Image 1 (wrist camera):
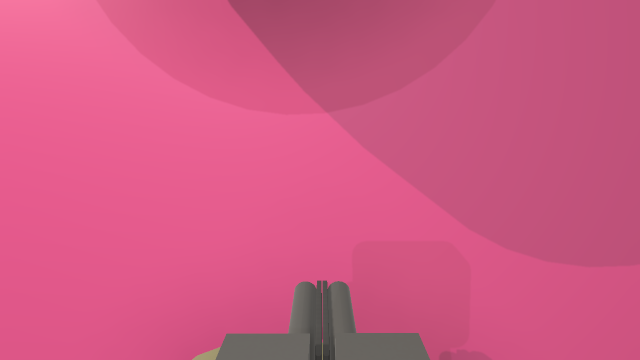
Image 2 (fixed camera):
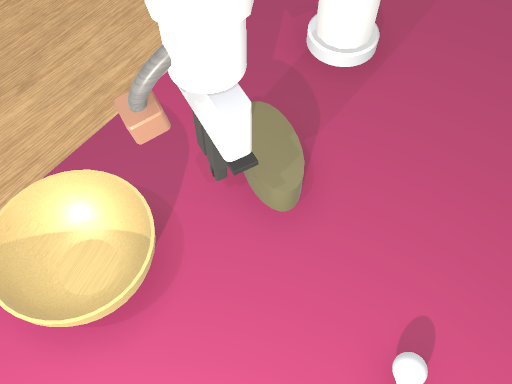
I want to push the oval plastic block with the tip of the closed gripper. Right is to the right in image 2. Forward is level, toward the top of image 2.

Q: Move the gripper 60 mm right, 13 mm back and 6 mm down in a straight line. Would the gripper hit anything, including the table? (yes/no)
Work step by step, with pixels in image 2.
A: Path of the gripper's tip: [219, 173] to [278, 187]
Height above the table: 29 mm to 23 mm
After 28 mm, a finger hits the oval plastic block at [253, 170].
Answer: yes
